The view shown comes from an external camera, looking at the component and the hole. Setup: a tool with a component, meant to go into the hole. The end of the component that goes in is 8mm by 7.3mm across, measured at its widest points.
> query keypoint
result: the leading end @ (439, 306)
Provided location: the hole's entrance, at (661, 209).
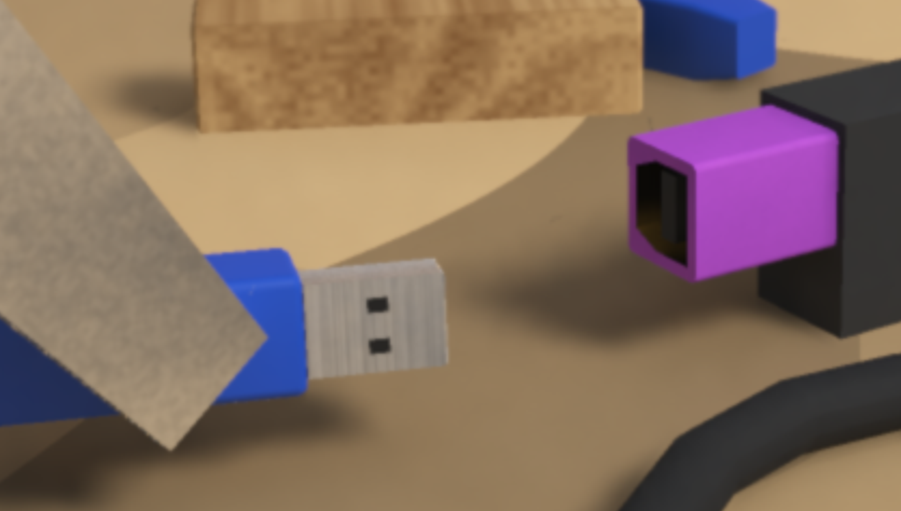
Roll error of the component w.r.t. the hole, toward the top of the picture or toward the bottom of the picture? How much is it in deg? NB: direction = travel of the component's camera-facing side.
6 degrees up
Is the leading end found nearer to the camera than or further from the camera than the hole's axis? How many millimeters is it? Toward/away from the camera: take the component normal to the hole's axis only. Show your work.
Leading end at (439, 306), hole at (661, 209)
Gap along the axis ≈ 25.9 mm
Pushed straight in, it lands at (690, 242)
Its miss has a component of 19.6 px nearer to the camera
Scale that way ≈ 6.13 px/mm
Offset = 19.6 / 6.13 = 3.2 mm
So: 3.2 mm nearer
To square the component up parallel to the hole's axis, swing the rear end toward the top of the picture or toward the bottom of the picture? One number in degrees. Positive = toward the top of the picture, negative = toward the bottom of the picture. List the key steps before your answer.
Leading end at (439, 306)
30 mm back along its center line: (79, 341)
If it were straight, that would be at (108, 390)
The difference has a component of 55.1 px toward the top of the picture
At about 12.54 px/mm, that's 55.1 / 12.54 = 4.4 mm
Its rear end leans asin(4.4 / 30) = 8° that way, so its leading end points toward the bottom of the picture
So: -8
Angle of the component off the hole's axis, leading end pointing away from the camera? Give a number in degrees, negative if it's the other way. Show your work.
If it were straight, the component would be seen about 63° from end-on
It's seen about 81° from end-on
Its rear end leans 81 - 63 = 18° further from the camera, so its leading end points nearer to the camera
So: -18
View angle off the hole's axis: 57 degrees
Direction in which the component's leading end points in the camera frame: [0.98, -0.08, 0.16]
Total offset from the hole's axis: 4.8 mm
